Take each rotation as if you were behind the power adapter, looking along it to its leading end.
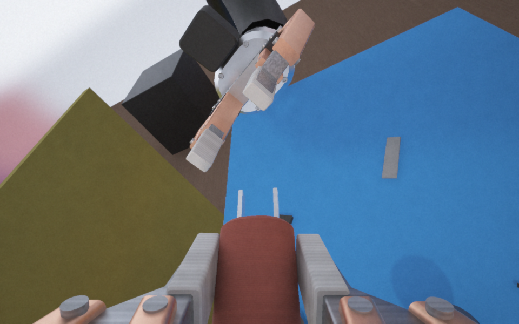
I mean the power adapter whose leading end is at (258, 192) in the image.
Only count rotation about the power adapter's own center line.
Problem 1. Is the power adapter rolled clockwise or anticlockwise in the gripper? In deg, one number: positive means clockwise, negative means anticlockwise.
-8
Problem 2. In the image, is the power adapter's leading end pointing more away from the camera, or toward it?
away
